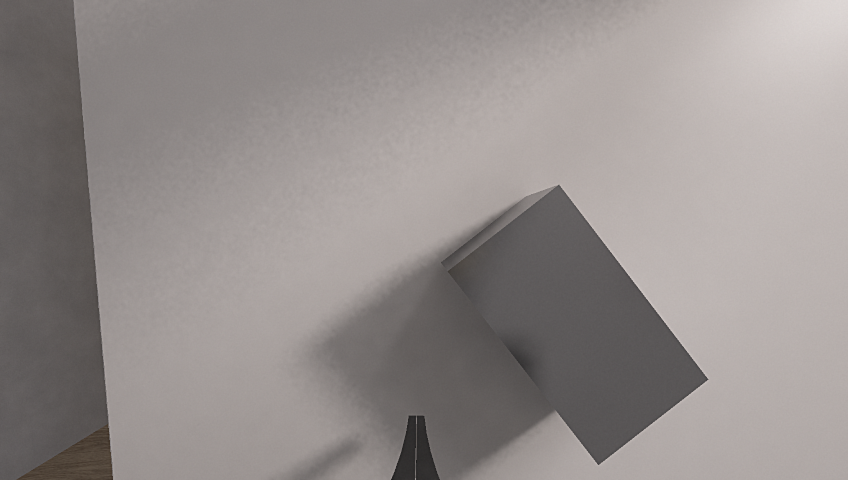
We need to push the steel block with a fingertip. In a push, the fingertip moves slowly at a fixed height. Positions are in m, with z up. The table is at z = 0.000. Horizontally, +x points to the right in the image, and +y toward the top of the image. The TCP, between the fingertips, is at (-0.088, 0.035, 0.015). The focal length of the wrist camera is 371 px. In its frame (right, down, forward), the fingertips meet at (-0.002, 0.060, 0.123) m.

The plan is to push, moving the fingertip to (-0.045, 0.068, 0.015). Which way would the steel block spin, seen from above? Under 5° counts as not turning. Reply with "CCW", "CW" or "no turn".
no turn
